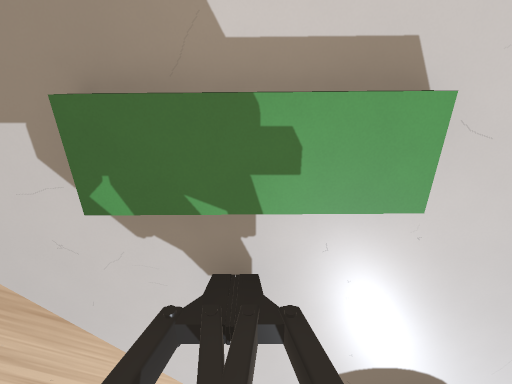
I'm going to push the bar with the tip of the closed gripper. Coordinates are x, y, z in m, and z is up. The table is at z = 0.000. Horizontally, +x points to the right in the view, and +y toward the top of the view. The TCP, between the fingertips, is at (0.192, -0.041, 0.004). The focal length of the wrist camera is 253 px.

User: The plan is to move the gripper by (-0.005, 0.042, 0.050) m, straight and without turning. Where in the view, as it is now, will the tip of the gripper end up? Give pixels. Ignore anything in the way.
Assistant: (186, 295)

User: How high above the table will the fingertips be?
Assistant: 0.055 m

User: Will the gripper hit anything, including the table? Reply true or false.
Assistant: false
